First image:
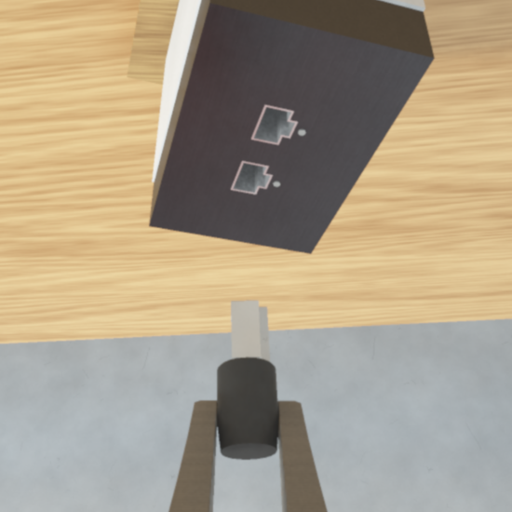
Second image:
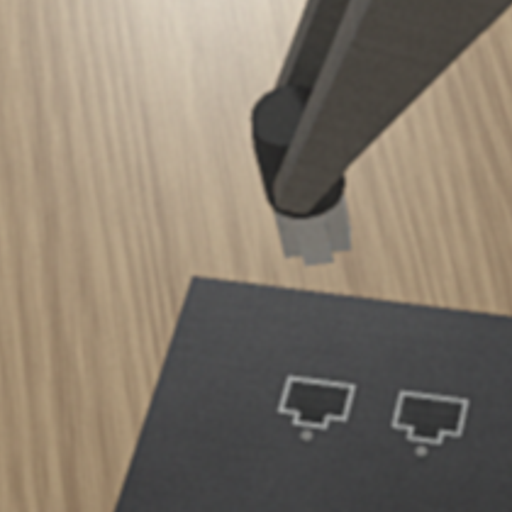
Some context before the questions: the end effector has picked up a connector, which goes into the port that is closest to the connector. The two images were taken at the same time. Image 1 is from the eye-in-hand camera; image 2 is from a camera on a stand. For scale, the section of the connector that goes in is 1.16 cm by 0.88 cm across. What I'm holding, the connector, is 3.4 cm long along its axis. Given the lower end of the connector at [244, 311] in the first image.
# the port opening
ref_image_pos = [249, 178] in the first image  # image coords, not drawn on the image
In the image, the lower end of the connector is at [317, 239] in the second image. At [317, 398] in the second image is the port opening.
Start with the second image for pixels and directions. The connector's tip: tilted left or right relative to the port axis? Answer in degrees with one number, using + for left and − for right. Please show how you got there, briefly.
Tip at [317, 239]
30 mm back along its center line: [292, 131]
If it were straight, that would be at [300, 126]
The difference has a component of 8.9 px left
At about 6.25 px/mm, that's 8.9 / 6.25 = 1.4 mm
Its back end leans asin(1.4 / 30) = 3° that way, so its tip points right
Answer: -3

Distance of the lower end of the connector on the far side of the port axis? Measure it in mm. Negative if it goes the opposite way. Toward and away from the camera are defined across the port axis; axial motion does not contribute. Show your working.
The second image: tip at [317, 239], port at [317, 398]
The first image: tip at [244, 311], port at [249, 178]
Let g be the gap along the axis, d the offset away from the second image's camera, and s the offset to the right in the second image
s ≈ 4.6 mm
In the second image it looks 26.7 mm out along the axis: 0.55 g + 0.83 d - 0.01 s = 26.7
In the first image it looks 32.5 mm out along the axis: 0.75 g + 0.05 d - 0.66 s = 32.5
Solving: g = 47.3 mm, d = 0.9 mm
Answer: 0.9

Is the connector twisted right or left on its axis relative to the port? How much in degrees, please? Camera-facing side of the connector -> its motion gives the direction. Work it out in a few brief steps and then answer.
Across its tip, its midline runs from [284, 243] to [351, 235]
Matched to the port, that would run from [285, 236] to [350, 242]
So it's rolled about 16° right
Answer: Right, 16°

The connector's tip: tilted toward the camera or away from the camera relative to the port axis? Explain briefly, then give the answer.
If it were straight, the connector would be seen about 38° from end-on
It's seen about 36° from end-on
Its back end leans 38 - 36 = 2° toward the camera, so its tip points away from the camera
Answer: Away

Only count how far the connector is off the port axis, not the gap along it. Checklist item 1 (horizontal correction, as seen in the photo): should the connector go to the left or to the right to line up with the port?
Left

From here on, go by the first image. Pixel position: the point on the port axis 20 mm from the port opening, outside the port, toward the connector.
[249, 232]

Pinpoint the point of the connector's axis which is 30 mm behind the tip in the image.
[248, 431]

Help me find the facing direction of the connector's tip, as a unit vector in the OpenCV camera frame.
[-0.02, -0.84, 0.54]

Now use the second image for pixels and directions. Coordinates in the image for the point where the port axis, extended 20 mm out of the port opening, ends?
[307, 338]

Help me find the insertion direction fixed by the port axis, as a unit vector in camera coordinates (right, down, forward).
[0.02, 0.65, 0.76]

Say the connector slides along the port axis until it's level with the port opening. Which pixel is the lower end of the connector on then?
[340, 391]

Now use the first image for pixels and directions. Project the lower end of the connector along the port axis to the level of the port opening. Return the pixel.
[245, 167]
